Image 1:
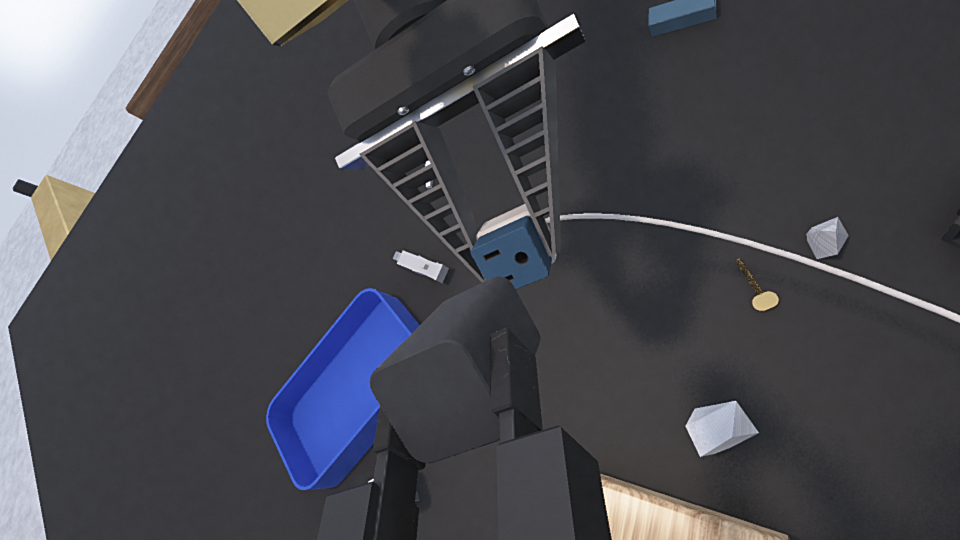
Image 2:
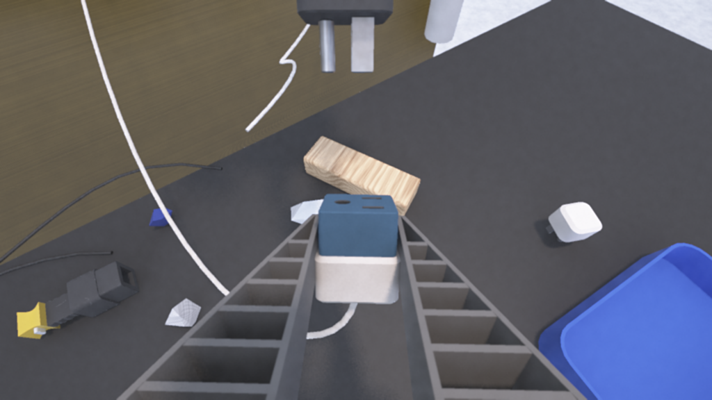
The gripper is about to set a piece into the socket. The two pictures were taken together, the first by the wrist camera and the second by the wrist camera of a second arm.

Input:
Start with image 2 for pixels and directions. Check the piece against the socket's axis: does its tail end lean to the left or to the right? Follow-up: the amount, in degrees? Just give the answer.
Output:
Left, 1 degree
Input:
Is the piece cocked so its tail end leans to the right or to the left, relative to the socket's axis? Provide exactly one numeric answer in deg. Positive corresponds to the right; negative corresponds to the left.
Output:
-1
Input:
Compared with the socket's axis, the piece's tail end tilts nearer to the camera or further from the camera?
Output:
Nearer
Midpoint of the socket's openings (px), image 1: (509, 263)
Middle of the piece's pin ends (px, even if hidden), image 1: (499, 308)
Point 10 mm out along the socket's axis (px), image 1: (505, 273)
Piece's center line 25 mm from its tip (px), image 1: (480, 337)
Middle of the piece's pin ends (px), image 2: (346, 72)
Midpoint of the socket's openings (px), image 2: (358, 202)
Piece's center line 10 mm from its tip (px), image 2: (345, 38)
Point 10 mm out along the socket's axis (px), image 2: (358, 175)
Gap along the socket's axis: 44.4 mm
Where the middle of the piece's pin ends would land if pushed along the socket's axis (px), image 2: (345, 202)
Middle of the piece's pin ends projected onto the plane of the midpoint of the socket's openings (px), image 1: (518, 258)
